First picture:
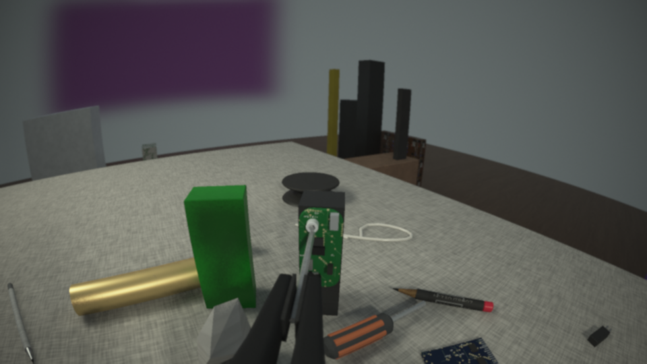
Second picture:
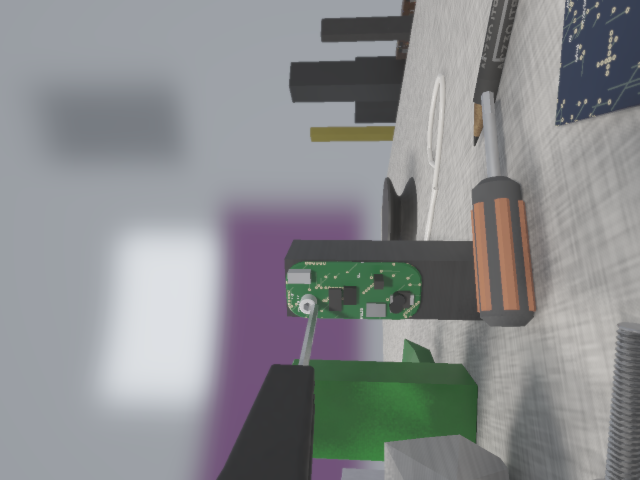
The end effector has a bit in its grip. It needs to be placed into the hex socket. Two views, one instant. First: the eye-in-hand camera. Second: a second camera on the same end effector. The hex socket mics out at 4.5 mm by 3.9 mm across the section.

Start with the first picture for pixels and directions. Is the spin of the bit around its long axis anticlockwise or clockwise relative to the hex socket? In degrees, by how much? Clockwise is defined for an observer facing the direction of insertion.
Unclear from this view: somewhere between 19° clockwise and 14° anticlockwise. A closer look or another angle would help.

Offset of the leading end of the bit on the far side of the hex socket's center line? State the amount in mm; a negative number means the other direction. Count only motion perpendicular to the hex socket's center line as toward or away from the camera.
3.3

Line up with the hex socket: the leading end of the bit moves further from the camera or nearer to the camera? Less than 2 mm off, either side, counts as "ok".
nearer

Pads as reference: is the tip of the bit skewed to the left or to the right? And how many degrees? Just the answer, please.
0°

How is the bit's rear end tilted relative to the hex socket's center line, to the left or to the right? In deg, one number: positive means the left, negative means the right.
0

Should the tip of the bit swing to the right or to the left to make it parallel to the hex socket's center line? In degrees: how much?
0°

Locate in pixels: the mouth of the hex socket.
[311, 227]

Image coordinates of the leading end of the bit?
[312, 232]

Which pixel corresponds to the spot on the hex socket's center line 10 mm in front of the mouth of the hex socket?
[310, 235]

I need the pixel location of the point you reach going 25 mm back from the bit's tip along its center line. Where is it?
[307, 254]

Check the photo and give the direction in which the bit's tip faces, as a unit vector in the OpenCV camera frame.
[0.07, -0.31, 0.95]

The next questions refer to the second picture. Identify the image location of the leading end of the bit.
[315, 306]

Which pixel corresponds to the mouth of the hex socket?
[307, 306]

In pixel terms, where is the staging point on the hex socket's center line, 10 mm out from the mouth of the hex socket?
[305, 318]

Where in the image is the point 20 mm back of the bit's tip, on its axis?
[310, 330]

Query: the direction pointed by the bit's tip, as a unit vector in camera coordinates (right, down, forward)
[0.07, -0.31, 0.95]

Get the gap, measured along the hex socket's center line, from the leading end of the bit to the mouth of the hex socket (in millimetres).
0.1

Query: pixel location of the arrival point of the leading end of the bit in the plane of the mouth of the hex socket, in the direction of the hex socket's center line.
[315, 306]

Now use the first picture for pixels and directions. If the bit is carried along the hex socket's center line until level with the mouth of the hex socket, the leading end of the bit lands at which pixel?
[312, 232]

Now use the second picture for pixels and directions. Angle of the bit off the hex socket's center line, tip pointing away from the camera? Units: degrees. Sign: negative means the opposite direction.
0
